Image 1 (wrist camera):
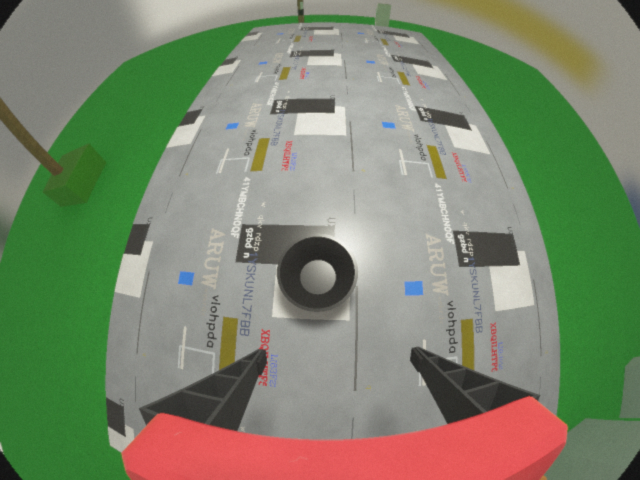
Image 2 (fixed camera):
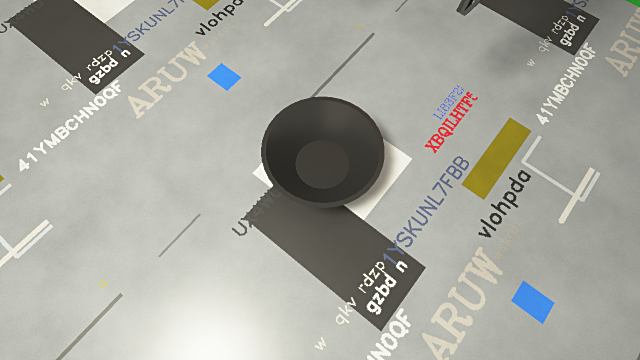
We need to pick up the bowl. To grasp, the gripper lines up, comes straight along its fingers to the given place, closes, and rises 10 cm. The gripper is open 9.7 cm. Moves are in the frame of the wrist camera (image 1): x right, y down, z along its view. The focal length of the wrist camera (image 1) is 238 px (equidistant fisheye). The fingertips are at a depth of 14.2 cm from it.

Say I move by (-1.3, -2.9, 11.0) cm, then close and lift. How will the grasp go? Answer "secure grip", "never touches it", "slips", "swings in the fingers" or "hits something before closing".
secure grip

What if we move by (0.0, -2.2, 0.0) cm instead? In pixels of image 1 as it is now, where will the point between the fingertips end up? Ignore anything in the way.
(340, 329)

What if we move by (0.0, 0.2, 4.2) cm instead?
(336, 336)
